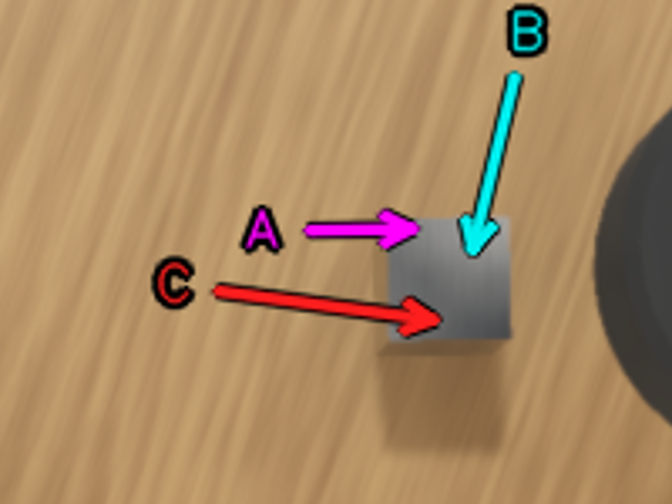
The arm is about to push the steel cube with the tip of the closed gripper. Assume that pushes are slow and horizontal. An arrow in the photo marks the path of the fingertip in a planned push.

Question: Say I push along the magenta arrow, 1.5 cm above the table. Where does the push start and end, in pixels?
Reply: From (309, 230) to (411, 228)

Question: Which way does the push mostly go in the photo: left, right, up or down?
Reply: right

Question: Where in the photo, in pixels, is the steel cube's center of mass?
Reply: (440, 288)

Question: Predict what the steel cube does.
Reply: It slides, and turns clockwise by about 20° (seen from above).
